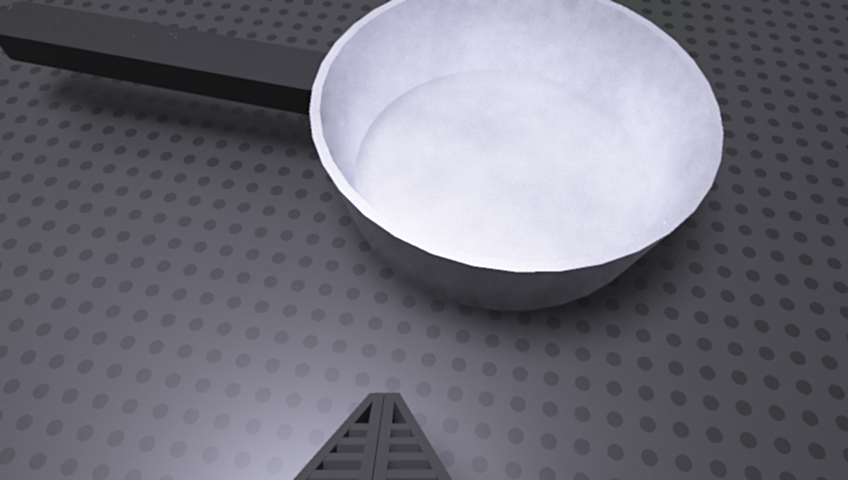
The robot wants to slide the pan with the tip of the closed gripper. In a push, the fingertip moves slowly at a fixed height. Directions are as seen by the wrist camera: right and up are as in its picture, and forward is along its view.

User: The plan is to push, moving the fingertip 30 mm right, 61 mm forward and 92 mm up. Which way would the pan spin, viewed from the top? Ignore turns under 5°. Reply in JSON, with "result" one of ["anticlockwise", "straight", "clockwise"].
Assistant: {"result": "straight"}

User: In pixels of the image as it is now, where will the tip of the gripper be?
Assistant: (474, 121)

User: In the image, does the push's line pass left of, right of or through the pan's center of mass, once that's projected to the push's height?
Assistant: Through it
